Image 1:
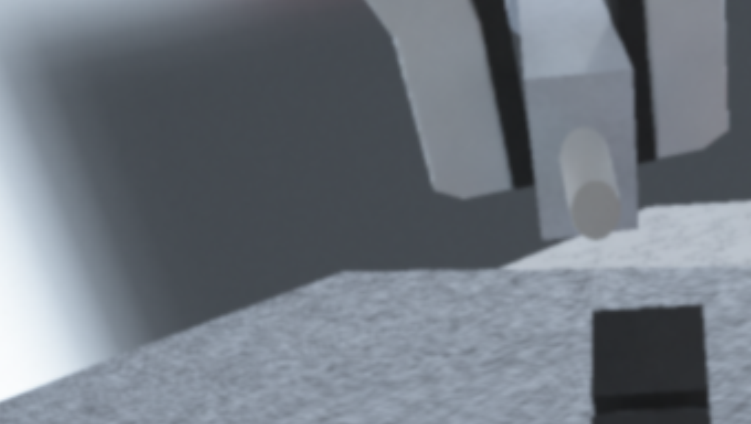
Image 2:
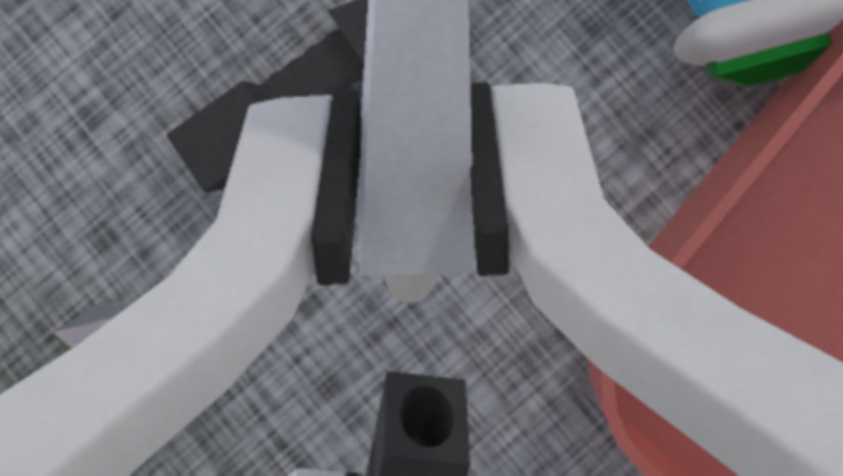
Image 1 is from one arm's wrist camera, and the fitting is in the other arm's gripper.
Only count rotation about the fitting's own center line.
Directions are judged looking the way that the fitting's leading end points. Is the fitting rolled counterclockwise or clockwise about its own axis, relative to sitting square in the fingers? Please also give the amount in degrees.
counterclockwise, 3°
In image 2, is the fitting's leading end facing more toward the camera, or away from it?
away
